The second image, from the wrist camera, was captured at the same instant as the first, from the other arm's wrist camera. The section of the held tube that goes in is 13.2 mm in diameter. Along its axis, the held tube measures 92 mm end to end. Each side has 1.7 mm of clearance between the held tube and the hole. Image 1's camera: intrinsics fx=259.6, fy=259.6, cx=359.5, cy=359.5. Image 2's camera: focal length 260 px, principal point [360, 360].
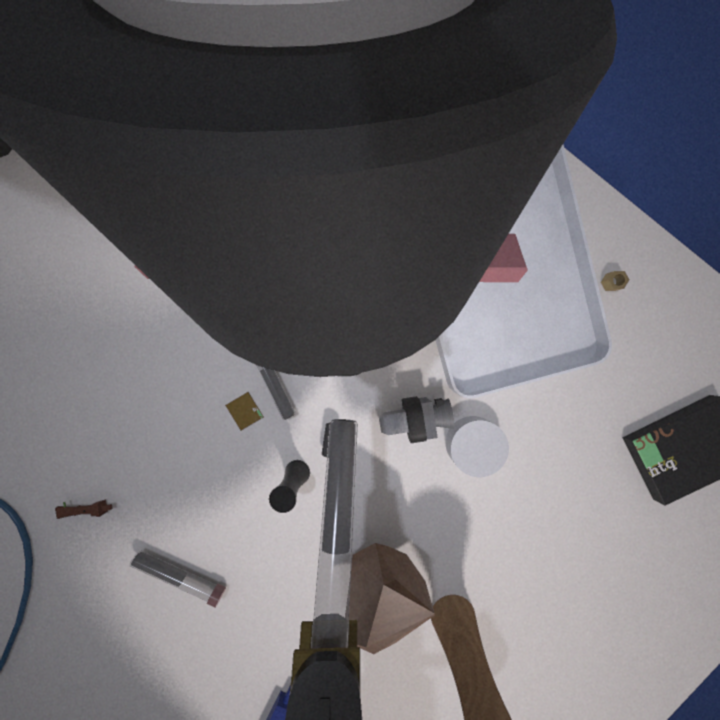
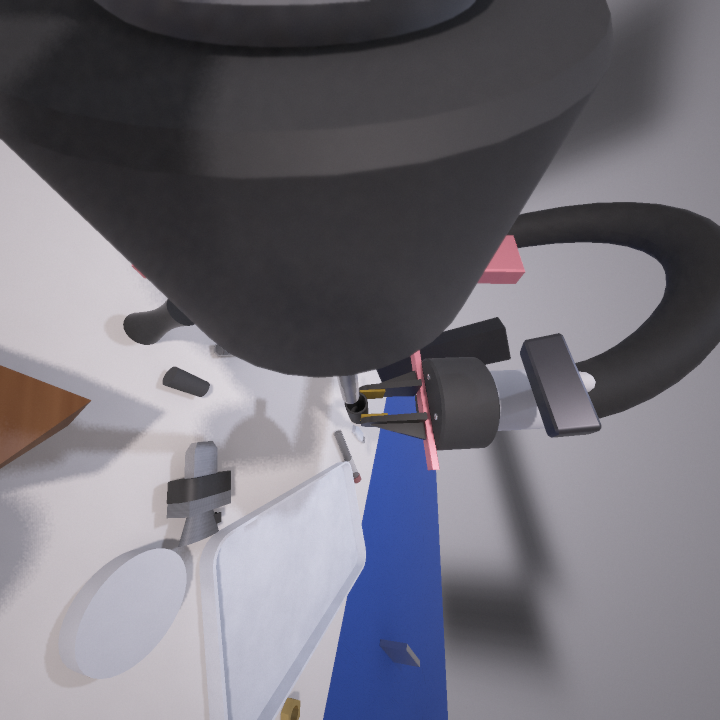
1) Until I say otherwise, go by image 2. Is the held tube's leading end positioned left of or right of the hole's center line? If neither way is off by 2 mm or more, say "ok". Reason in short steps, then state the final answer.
Leading end at [350, 396], hole at [356, 402]
Gap along the axis ≈ 23.9 mm
Pushed straight in, it lands at [352, 404]
Its miss has a component of 3.6 px left
Scale that way ≈ 1.18 px/mm
Offset = 3.6 / 1.18 = 3.1 mm
Answer: left

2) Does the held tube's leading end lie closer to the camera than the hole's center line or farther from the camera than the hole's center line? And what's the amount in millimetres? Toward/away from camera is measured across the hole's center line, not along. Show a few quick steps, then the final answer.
Image 2: leading end at [350, 396], hole at [356, 402]
Image 1: leading end at [344, 421], hole at [342, 371]
Let g be the gap along the axis, d the offset away from image 2's camera, and s the offset to the right in image 2
s ≈ -3.0 mm
In image 2 it looks 5.8 mm out along the axis: 0.27 g + 0.96 d + 0.02 s = 5.8
In image 1 it looks 23.6 mm out along the axis: 0.95 g + 0.08 d - 0.29 s = 23.6
Solving: g = 24.0 mm, d = -0.6 mm
Answer: 0.6 mm closer
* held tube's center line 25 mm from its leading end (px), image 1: [340, 478]
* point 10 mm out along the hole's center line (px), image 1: [342, 390]
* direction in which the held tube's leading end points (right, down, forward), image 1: [0.04, -0.93, 0.37]
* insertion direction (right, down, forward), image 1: [0.01, -0.94, 0.35]
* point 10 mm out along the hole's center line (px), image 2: [355, 399]
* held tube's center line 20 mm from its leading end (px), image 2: [349, 386]
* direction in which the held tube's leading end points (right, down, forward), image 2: [0.02, 0.45, 0.89]
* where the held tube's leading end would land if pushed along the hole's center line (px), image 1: [345, 372]
